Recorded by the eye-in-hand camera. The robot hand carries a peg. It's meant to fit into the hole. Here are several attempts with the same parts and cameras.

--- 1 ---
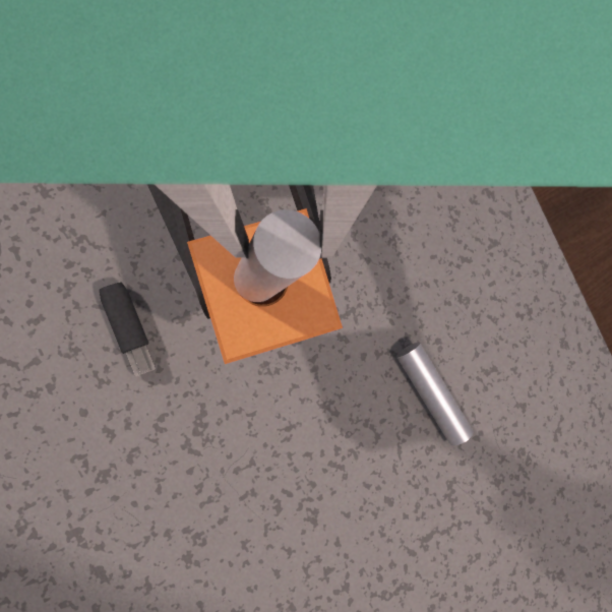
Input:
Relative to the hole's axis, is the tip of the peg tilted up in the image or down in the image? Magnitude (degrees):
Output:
1 degree down

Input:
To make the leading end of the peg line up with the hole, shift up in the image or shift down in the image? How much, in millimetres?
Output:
0.1 mm up

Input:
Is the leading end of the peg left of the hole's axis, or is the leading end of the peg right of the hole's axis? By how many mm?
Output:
2.2 mm left
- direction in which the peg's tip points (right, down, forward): [-0.25, 0.03, 0.97]

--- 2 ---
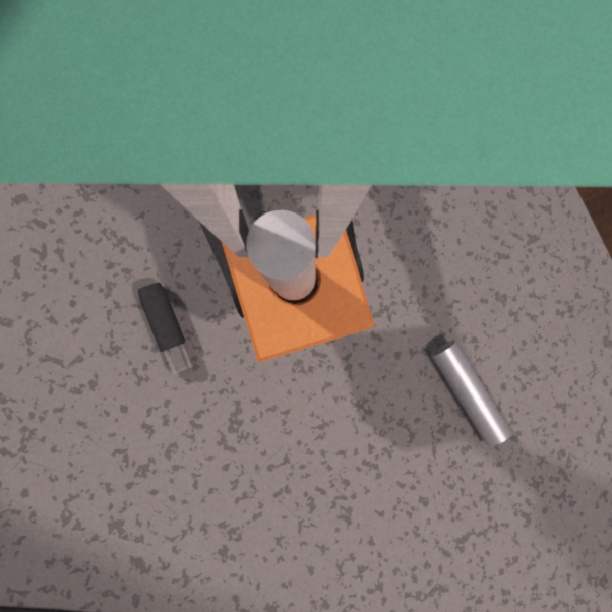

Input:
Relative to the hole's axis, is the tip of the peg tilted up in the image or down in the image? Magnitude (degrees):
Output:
0 degrees

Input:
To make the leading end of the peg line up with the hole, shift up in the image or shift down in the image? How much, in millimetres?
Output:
0.4 mm down

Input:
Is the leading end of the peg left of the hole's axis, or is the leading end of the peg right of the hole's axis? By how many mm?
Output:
0.6 mm left
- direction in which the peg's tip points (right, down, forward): [-0.02, 0.02, 1.00]

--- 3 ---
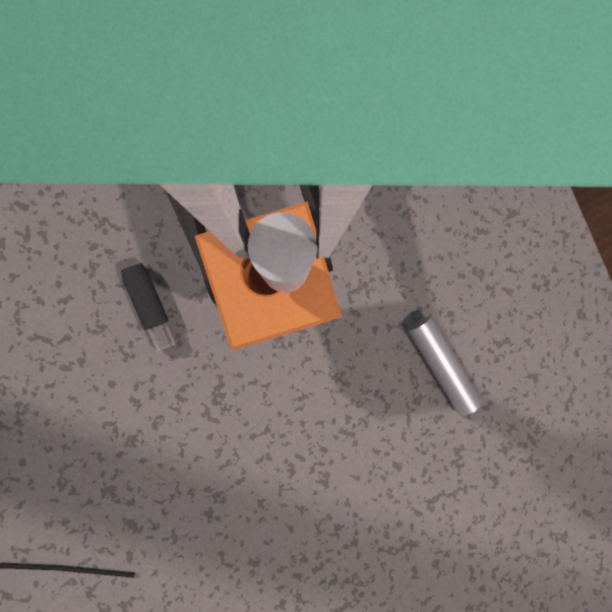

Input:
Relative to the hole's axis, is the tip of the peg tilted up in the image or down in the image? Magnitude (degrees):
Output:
3 degrees down

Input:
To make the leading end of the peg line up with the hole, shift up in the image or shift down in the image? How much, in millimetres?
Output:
0.4 mm down

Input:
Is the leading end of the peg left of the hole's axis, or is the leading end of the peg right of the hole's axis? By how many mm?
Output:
9.8 mm right
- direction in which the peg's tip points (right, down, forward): [-0.06, -0.03, 1.00]

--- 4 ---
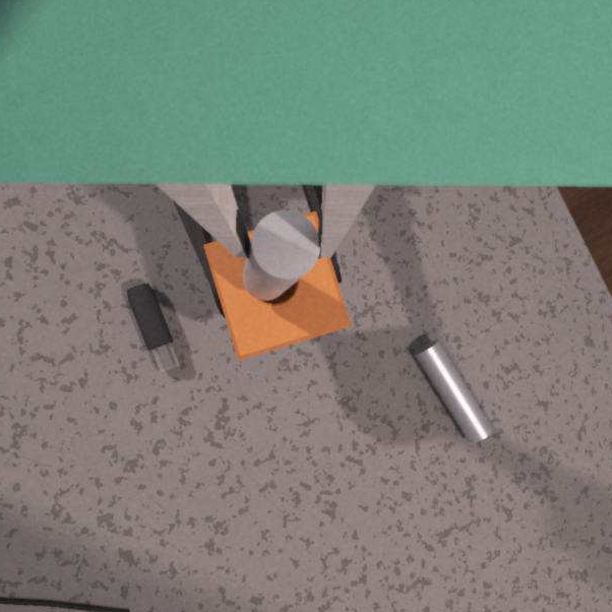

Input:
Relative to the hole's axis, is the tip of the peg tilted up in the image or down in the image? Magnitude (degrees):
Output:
0 degrees

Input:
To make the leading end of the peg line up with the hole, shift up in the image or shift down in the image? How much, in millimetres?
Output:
0.4 mm up

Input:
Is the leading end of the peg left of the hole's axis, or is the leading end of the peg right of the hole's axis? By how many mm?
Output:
2.6 mm left
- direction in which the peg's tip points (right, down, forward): [-0.19, 0.02, 0.98]

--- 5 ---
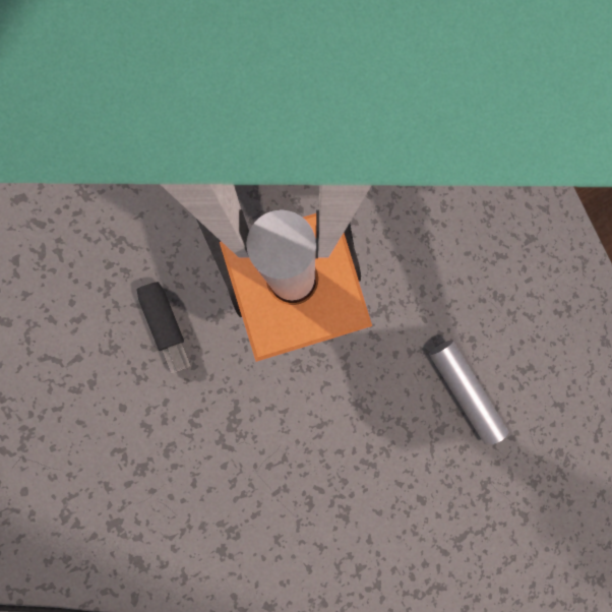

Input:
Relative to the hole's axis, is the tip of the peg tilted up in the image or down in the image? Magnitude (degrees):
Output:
0 degrees

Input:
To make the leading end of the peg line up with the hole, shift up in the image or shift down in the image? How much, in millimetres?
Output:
0.0 mm

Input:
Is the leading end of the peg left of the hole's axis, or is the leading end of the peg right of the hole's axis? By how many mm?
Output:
0.0 mm
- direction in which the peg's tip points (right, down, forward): [-0.02, 0.02, 1.00]

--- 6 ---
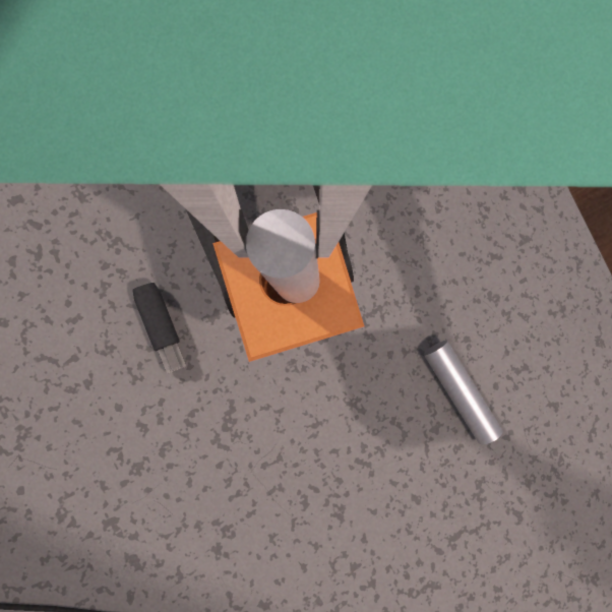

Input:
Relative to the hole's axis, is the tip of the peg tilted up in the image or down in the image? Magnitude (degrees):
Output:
1 degree down

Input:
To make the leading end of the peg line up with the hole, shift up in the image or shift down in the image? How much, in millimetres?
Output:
1.0 mm up

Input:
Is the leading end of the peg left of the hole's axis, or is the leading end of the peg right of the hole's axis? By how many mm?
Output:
5.4 mm right
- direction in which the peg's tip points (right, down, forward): [0.01, 0.04, 1.00]

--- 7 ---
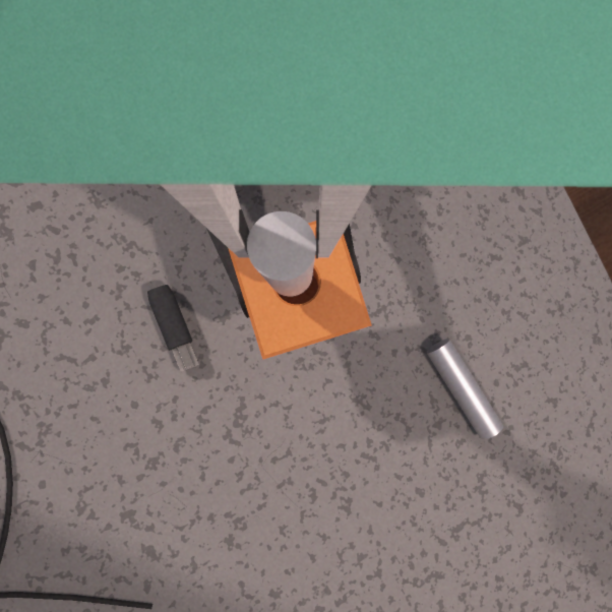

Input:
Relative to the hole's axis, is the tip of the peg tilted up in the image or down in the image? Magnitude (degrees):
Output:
2 degrees up

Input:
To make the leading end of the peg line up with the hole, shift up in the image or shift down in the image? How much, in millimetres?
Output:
1.2 mm down

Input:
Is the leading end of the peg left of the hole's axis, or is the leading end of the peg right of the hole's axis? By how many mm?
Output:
2.2 mm left
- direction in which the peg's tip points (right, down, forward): [-0.04, -0.01, 1.00]

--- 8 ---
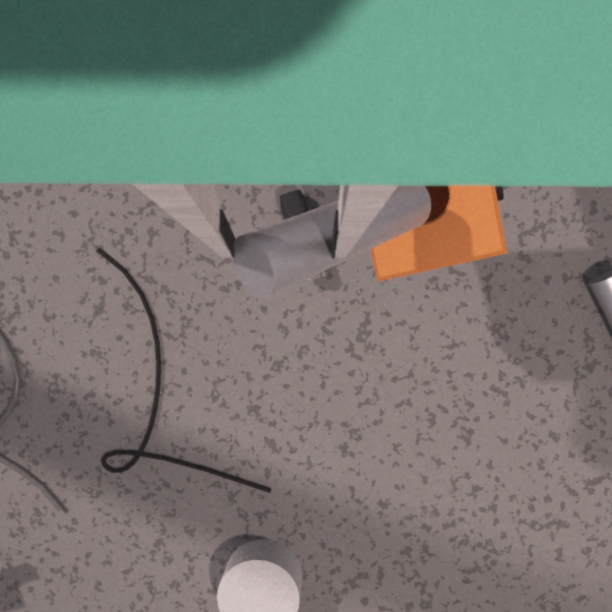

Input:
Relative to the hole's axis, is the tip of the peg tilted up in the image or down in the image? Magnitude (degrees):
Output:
17 degrees up

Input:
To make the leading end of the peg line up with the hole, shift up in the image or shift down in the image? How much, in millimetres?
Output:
3.6 mm up

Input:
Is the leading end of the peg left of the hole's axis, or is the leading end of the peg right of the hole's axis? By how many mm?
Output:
2.9 mm left
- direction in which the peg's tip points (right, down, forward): [0.71, -0.40, 0.58]
